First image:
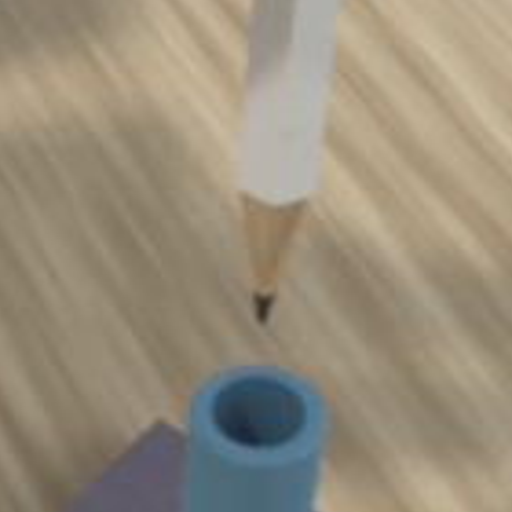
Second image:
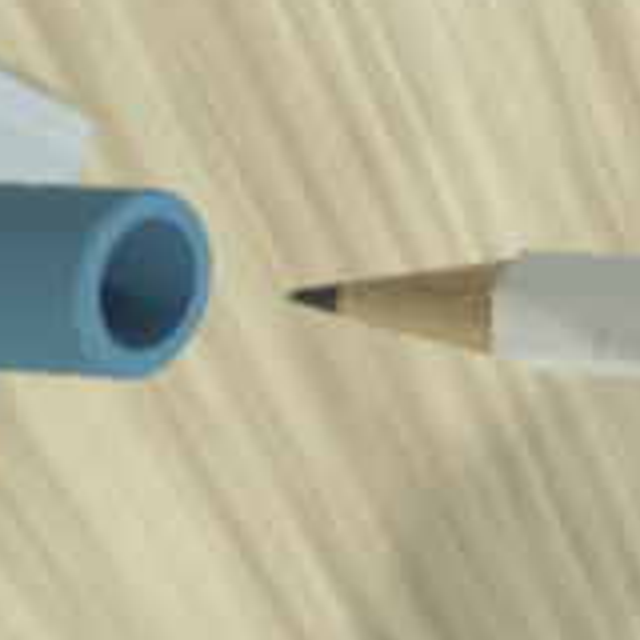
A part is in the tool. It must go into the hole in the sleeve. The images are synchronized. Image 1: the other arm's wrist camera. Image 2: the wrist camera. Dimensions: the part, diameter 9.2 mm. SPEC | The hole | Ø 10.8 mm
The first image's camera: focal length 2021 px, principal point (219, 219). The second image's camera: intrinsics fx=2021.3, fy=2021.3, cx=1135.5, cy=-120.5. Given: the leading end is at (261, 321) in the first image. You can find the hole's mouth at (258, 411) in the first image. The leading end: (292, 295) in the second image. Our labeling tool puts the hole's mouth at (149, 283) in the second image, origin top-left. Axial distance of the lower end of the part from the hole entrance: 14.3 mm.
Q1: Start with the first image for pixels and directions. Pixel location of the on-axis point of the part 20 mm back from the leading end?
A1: (276, 180)

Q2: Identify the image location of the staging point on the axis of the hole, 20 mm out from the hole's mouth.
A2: (273, 282)

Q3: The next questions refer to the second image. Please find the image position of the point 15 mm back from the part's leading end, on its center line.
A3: (458, 305)

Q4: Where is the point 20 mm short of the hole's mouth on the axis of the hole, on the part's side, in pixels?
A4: (361, 295)

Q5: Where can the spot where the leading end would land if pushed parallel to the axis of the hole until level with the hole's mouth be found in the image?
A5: (142, 287)

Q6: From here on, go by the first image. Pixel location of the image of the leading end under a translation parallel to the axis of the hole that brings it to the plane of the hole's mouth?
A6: (251, 411)
